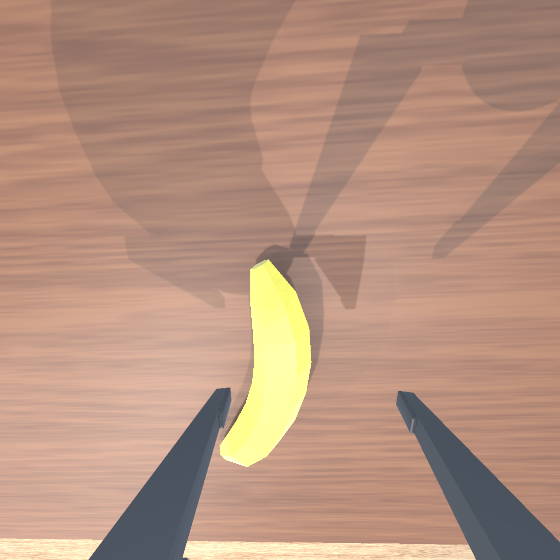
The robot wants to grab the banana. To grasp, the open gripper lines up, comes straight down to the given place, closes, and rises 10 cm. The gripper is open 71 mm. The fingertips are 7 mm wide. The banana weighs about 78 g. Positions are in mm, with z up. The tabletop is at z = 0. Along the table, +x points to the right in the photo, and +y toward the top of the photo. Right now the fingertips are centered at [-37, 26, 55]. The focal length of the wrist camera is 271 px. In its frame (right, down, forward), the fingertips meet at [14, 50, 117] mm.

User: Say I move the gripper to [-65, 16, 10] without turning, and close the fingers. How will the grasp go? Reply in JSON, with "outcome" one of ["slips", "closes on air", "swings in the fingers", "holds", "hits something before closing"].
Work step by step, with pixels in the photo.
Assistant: Open fingertips: [201, 353] and [318, 355]
Their height above the table: 10 mm
Way in: clear.
The fingers overlap it by 19 mm from their tips.
Width at the pads: 33 mm
Once gripped, the pads press on it about 5° from head-on.
Weight: about 78 g
Center of mass: [269, 384], 21 mm horizontally from the middle of where it's gripped
The pads can hold that.
Answer: {"outcome": "holds"}

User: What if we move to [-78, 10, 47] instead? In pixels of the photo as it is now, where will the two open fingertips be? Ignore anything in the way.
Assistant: [153, 406] and [298, 409]

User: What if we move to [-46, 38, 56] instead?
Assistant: [207, 372] and [377, 375]

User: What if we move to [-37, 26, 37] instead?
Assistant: [238, 367] and [382, 370]
